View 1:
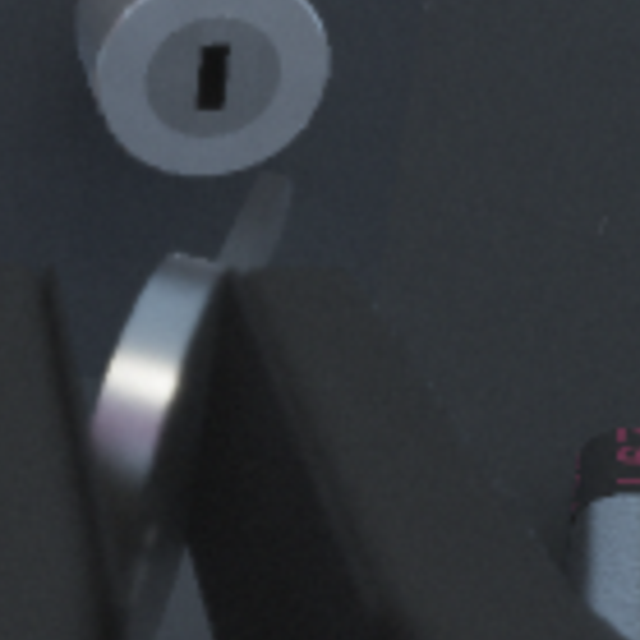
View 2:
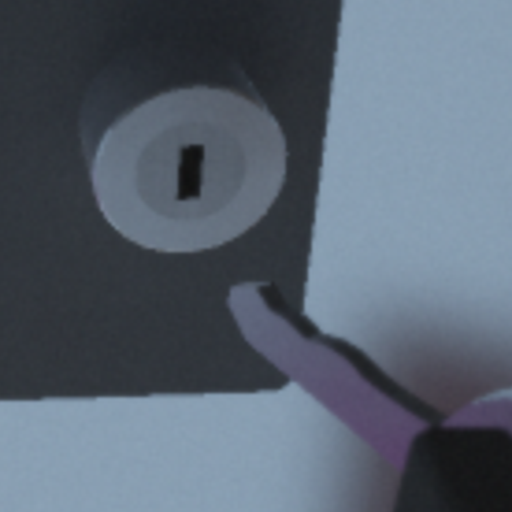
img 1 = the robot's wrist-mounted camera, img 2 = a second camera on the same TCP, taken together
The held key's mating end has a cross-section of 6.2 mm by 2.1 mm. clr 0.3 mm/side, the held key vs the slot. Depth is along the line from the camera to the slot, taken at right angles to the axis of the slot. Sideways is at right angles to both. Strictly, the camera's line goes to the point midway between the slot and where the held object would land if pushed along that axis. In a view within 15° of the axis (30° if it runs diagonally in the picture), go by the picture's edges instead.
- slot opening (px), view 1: [212, 78]
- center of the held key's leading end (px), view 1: [277, 192]
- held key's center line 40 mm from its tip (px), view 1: [128, 523]
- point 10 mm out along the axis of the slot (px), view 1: [238, 130]
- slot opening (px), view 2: [190, 172]
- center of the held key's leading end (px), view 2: [238, 292]
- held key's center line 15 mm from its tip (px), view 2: [357, 388]
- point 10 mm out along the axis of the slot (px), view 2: [210, 219]
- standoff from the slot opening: 21.8 mm
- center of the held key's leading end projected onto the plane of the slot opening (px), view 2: [189, 180]
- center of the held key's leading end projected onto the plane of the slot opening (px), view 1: [213, 68]

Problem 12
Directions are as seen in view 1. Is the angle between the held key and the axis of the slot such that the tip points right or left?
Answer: right

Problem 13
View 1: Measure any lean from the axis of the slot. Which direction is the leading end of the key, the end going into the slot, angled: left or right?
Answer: right

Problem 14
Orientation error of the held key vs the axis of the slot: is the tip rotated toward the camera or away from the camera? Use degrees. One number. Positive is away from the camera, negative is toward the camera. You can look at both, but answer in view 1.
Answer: +15

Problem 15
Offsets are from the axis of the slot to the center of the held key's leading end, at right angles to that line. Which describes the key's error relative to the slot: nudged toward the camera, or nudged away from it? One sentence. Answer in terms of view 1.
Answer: It's nudged toward the camera.

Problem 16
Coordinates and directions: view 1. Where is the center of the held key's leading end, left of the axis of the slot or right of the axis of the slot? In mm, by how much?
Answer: right, 0.5 mm

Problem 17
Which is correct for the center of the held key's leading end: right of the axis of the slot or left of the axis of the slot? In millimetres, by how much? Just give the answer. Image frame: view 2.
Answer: left, 0.4 mm
